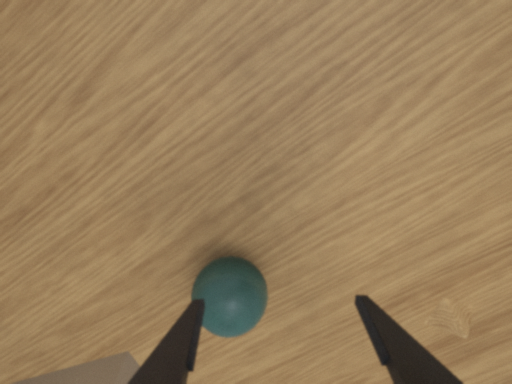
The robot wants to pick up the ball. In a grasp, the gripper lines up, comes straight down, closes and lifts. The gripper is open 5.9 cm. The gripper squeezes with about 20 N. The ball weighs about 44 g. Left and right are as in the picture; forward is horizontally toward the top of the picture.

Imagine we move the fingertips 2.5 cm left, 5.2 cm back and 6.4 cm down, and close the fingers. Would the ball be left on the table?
No.

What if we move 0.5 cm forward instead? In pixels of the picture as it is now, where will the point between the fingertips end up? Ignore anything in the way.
(280, 290)
